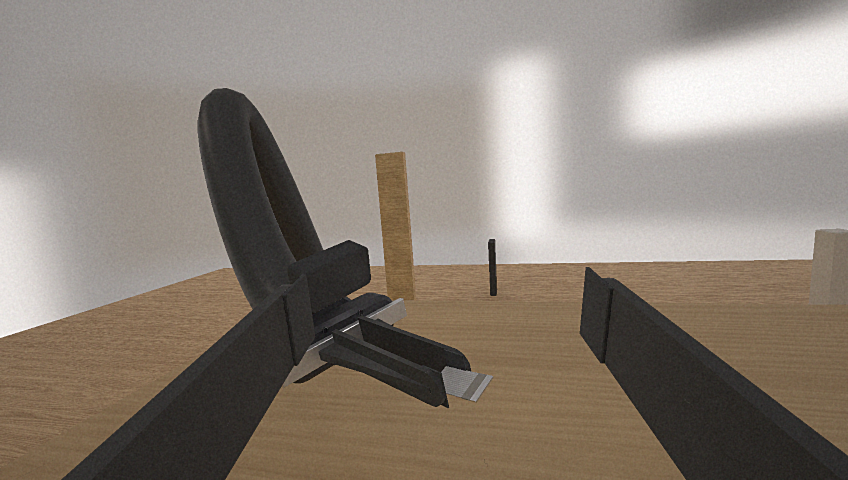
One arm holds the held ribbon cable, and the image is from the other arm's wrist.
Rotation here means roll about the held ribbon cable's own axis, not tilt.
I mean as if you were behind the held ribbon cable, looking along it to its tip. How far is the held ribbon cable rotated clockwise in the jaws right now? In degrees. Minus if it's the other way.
11
